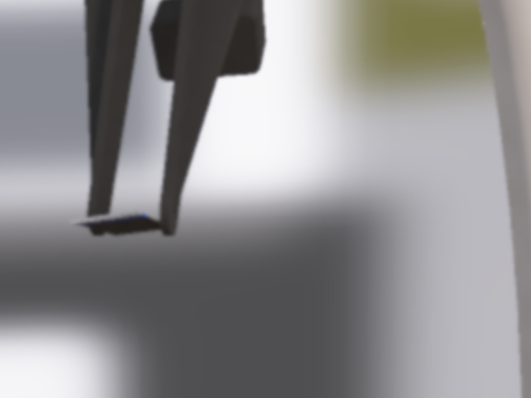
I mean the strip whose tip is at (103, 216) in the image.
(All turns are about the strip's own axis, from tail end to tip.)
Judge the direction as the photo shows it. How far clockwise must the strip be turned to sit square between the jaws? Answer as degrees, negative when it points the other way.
+7
